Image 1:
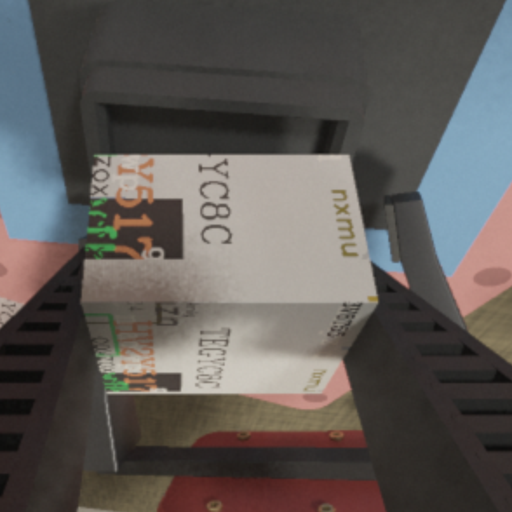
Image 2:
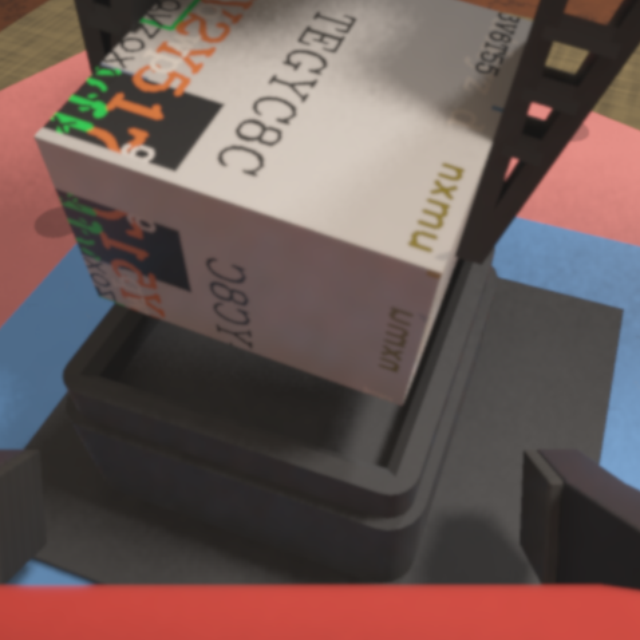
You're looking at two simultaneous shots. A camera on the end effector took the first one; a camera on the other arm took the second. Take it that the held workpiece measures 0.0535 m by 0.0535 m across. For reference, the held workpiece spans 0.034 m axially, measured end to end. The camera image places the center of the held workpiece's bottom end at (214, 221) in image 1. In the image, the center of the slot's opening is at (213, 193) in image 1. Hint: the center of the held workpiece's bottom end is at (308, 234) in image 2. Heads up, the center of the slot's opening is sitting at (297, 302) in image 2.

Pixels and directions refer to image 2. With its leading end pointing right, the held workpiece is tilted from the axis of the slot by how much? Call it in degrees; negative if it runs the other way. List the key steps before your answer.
Leading end at (308, 234)
30 mm back along its center line: (312, 96)
If it were straight, that would be at (300, 80)
The difference has a component of 10.9 px right
At about 6.85 px/mm, that's 10.9 / 6.85 = 1.6 mm
Its back end leans asin(1.6 / 30) = 3° that way, so its leading end points left
So: -3

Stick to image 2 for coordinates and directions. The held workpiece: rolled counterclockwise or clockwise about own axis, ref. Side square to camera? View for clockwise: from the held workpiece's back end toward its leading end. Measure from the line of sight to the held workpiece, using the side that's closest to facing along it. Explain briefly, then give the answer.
Across its leading end, its midline runs from (175, 189) to (448, 281)
Square to the camera, that would run from (158, 228) to (453, 241)
So it's rolled about 21° clockwise
So: clockwise

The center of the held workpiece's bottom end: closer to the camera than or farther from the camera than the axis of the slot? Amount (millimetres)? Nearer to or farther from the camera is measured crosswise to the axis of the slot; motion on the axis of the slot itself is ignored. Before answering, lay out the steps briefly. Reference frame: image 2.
Image 2: leading end at (308, 234), slot at (297, 302)
Image 1: leading end at (214, 221), slot at (213, 193)
Let g be the gap along the axis, d the offset away from image 2's camera, and s the offset to the right in image 2
s ≈ 2.9 mm
In image 2 it looks 12.2 mm out along the axis: 0.68 g + 0.73 d - 0.01 s = 12.2
In image 1 it looks 7.0 mm out along the axis: 0.77 g - 0.58 d - 0.27 s = 7.0
Solving: g = 13.4 mm, d = 4.3 mm
So: farther, 4.3 mm

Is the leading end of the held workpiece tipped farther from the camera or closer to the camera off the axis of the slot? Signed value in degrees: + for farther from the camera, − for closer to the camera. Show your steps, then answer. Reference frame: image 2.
If it were straight, the held workpiece would be seen about 48° from end-on
It's seen about 41° from end-on
Its back end leans 48 - 41 = 7° closer to the camera, so its leading end points farther from the camera
So: +7
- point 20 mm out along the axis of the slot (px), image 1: (208, 255)
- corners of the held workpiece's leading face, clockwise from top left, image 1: (94, 154), (348, 154), (305, 272), (114, 272)
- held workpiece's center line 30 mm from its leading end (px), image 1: (219, 338)
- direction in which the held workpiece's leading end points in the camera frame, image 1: [0.00, -0.82, 0.57]
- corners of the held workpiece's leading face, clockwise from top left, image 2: (236, 103), (485, 182), (402, 406), (98, 296)
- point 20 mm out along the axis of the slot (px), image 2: (291, 223)
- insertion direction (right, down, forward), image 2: [-0.02, 0.62, 0.79]
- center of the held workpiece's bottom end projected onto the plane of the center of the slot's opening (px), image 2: (311, 286)
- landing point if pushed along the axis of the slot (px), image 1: (218, 180)
